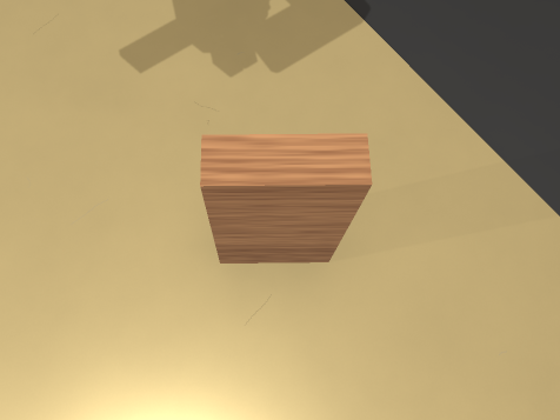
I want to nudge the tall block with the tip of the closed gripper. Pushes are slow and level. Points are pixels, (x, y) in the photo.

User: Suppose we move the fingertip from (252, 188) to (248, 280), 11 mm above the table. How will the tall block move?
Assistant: It slides, and turns counterclockwise by about 60° (seen from above).
